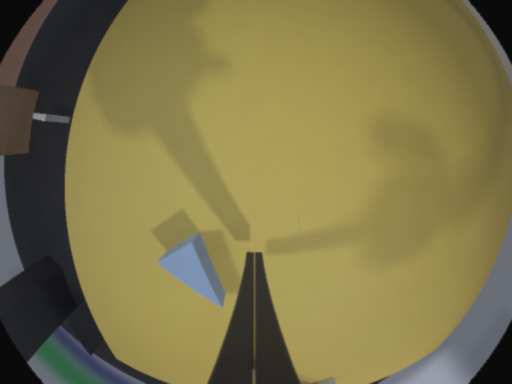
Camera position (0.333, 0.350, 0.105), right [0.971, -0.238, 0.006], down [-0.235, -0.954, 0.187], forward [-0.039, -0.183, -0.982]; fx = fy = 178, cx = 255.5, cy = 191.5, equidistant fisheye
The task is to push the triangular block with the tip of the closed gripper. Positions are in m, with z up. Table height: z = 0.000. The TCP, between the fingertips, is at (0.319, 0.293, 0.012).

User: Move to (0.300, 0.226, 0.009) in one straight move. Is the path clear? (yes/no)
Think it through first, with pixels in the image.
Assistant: Path of the gripper's tip: (254, 258) to (252, 322)
Height above the table: 0.012 m to 0.009 m
Nothing is in the way.
Answer: yes
